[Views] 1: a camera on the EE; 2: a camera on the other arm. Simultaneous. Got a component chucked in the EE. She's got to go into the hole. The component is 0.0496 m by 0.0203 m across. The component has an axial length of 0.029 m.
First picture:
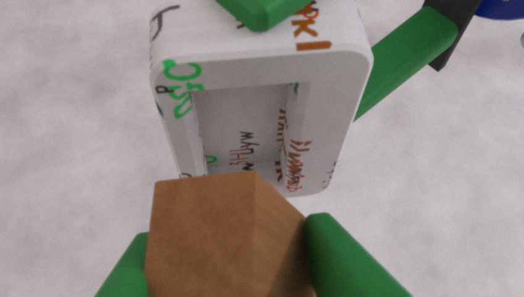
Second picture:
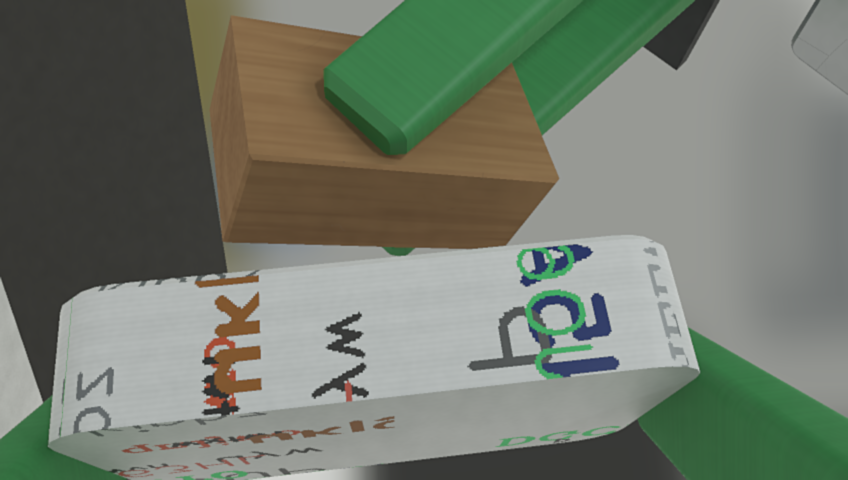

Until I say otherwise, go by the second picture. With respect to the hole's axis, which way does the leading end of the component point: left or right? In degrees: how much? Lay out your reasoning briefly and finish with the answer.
Leading end at (396, 211)
10 mm back along its center line: (384, 162)
If it were straight, that would be at (390, 156)
The difference has a component of 6.6 px left
At about 6.18 px/mm, that's 6.6 / 6.18 = 1.1 mm
Its back end leans asin(1.1 / 10) = 6° that way, so its leading end points right
=> Right, 6°
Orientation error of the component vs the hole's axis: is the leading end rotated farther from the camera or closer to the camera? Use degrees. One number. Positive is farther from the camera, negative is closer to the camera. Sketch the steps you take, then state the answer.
Leading end at (396, 211)
10 mm back along its center line: (384, 162)
If it were straight, that would be at (390, 156)
The difference has a component of 4.3 px farther from the camera
At about 3.21 px/mm, that's 4.3 / 3.21 = 1.3 mm
Its back end leans asin(1.3 / 10) = 7° that way, so its leading end points closer to the camera
=> -7
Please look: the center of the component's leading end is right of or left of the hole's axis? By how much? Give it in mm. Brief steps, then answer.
Leading end at (396, 211), hole at (361, 331)
Gap along the axis ≈ 18.7 mm
Pushed straight in, it lands at (409, 326)
Its miss has a component of 49.1 px right
Scale that way ≈ 6.93 px/mm
Offset = 49.1 / 6.93 = 7.1 mm
=> Right, 7.1 mm
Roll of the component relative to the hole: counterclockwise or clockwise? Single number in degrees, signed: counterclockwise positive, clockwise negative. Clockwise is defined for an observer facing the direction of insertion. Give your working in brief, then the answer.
Across its leading end, its midline runs from (239, 203) to (527, 218)
Matched to the hole, that would run from (239, 241) to (545, 184)
So it's rolled about 22° counterclockwise
=> 22
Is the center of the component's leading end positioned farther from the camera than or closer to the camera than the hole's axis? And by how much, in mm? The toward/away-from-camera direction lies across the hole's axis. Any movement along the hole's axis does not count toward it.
Farther, 0.1 mm
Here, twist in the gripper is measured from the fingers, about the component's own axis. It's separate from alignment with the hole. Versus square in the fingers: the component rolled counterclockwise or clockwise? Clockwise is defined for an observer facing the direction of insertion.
Counterclockwise
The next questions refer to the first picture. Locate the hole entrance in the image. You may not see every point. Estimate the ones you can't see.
(246, 153)
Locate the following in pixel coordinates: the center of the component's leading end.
(254, 210)
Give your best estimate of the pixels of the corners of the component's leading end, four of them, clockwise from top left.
(159, 180), (254, 169), (321, 231), (254, 235)
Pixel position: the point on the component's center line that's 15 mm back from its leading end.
(252, 278)
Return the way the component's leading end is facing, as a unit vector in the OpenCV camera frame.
[0.02, -0.92, 0.40]
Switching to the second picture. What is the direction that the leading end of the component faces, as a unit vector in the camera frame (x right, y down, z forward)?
[0.22, 0.82, -0.52]
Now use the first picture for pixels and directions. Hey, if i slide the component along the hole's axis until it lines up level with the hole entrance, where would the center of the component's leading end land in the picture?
(246, 139)
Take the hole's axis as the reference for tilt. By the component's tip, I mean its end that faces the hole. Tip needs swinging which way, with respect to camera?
Away from the camera.
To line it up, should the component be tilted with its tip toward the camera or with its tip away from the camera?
Tilt it 6° with its tip away from the camera.
